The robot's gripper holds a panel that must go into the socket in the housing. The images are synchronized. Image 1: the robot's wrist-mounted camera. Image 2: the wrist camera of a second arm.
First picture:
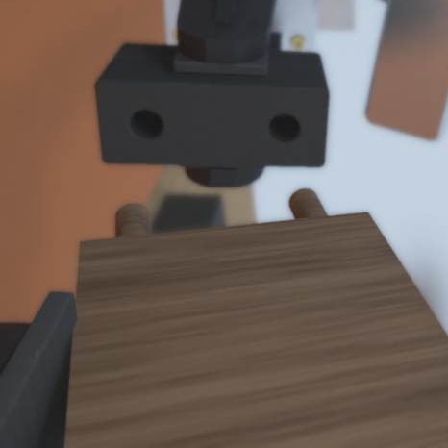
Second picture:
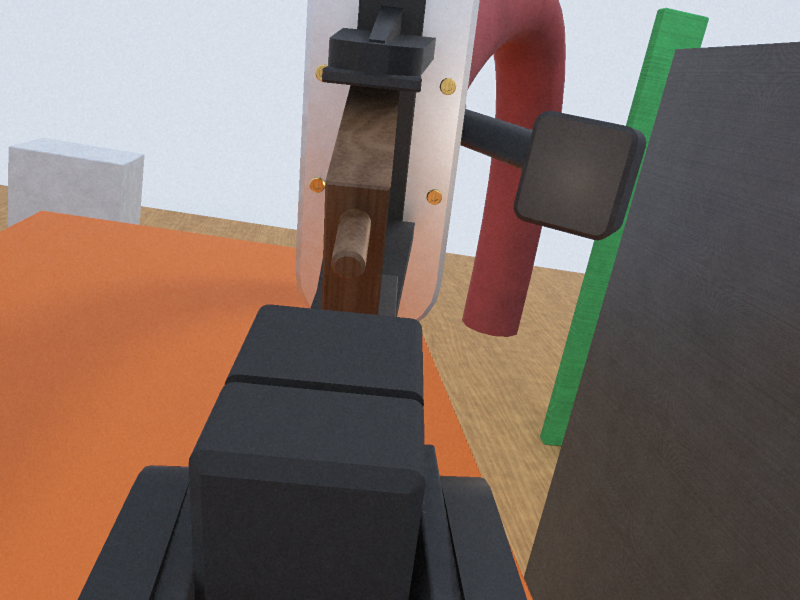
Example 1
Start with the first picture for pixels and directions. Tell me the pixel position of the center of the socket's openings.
(216, 127)
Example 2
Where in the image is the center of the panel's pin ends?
(221, 206)
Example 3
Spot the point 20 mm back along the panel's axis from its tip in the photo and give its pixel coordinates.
(243, 285)
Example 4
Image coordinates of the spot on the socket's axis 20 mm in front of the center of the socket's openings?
(207, 176)
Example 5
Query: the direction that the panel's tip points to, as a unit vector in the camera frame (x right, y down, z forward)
[-0.35, -0.44, 0.83]
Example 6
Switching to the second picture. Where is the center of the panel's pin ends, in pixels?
(343, 336)
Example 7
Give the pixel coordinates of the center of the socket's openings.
(329, 472)
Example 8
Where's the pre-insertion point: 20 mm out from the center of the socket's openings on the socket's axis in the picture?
(345, 379)
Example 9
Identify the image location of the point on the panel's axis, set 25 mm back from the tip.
(357, 246)
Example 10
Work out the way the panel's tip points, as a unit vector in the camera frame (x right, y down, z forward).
[-0.04, 0.60, -0.80]
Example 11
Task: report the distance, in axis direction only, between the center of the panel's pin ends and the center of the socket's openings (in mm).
27.7
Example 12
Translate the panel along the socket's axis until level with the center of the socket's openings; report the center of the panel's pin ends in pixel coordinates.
(320, 452)
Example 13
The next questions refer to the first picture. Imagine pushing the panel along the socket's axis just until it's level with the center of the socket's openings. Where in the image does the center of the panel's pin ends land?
(231, 133)
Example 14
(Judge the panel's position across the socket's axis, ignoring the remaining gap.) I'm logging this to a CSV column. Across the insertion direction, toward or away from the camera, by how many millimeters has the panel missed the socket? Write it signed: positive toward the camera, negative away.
-0.8
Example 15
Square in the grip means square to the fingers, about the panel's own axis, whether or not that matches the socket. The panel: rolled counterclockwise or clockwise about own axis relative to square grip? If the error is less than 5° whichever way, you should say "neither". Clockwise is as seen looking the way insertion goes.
neither
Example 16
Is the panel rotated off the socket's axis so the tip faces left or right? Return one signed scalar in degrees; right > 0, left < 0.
-11.5
